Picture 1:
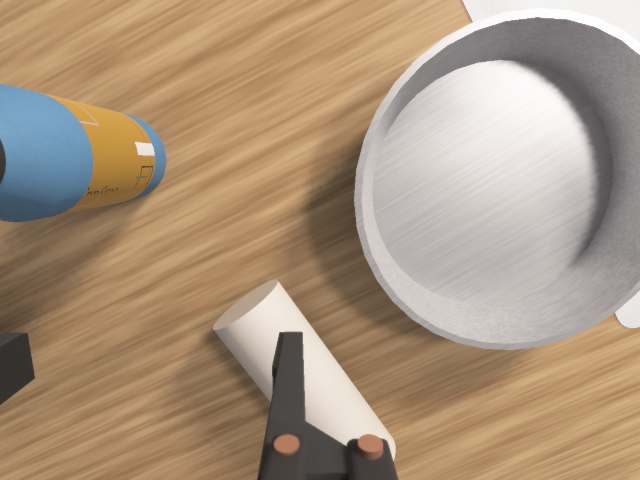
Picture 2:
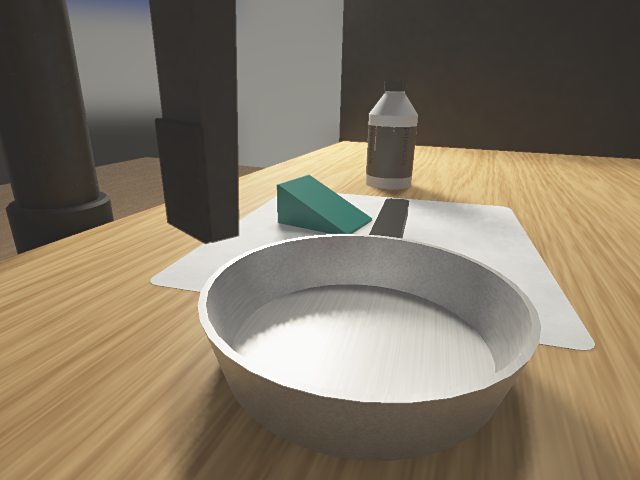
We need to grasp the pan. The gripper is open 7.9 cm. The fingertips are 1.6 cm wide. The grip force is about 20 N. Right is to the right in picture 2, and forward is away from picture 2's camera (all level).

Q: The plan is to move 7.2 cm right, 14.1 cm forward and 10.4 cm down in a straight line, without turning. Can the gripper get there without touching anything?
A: No.
